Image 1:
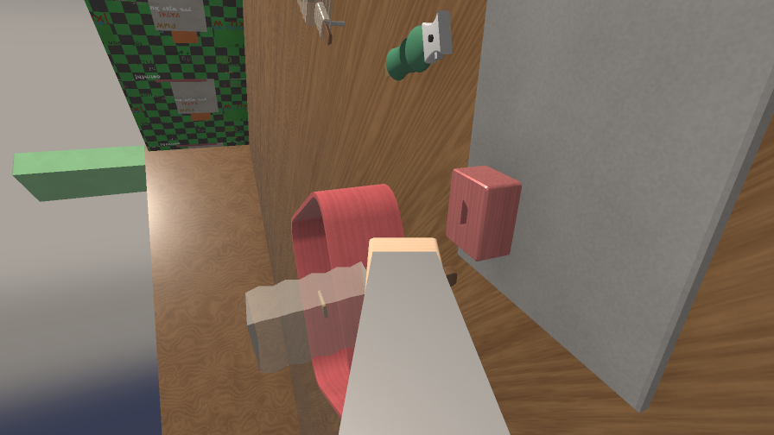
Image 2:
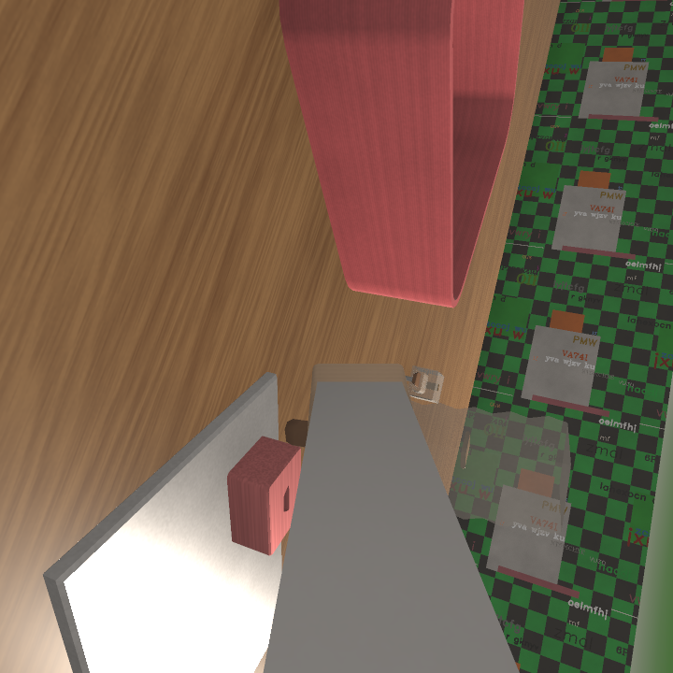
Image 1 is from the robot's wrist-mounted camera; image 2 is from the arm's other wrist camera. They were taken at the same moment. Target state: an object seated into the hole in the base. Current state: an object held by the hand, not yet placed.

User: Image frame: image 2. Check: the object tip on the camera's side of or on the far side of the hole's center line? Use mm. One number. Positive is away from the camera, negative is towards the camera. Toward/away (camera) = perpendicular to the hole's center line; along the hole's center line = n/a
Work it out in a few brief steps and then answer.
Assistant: Image 2: tip at (287, 433), hole at (286, 500)
Image 1: tip at (455, 276), hole at (464, 214)
Let g be the gap along the axis, d the offset away from image 2's camera, and s the offset downward in image 2
s ≈ -14.5 mm
In image 2 it looks -4.6 mm out along the axis: 0.94 g + 0.35 d + 0.02 s = -4.6
In image 1 it looks 17.7 mm across the axis (down is positive): -0.95 d - 0.32 s = 17.7
Solving: g = 0.5 mm, d = -13.7 mm
Final answer: -13.7

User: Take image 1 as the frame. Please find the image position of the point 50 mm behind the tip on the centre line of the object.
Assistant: (282, 323)

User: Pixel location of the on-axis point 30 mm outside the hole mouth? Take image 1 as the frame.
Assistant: (360, 230)

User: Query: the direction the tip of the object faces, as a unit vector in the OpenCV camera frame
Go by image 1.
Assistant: [0.94, -0.20, 0.27]

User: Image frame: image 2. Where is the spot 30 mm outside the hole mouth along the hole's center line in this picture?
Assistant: (406, 540)

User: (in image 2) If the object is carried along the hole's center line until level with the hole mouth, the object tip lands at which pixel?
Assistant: (285, 432)

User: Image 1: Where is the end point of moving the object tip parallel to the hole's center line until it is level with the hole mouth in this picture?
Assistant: (456, 276)
